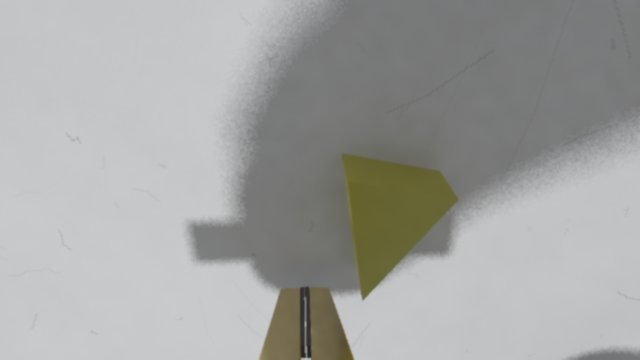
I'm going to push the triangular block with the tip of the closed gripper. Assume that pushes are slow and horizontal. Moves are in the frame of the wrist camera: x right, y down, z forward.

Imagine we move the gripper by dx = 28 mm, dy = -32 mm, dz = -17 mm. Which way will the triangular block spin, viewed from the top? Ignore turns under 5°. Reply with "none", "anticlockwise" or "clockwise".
anticlockwise

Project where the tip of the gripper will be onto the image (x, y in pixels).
[388, 207]

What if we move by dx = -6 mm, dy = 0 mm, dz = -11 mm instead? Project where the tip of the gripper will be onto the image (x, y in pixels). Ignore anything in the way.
[284, 302]

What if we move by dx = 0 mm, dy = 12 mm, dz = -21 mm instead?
[302, 349]

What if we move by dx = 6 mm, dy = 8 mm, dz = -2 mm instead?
[321, 316]

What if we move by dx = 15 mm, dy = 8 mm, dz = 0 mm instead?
[346, 315]

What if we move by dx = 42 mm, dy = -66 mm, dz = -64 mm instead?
[504, 54]
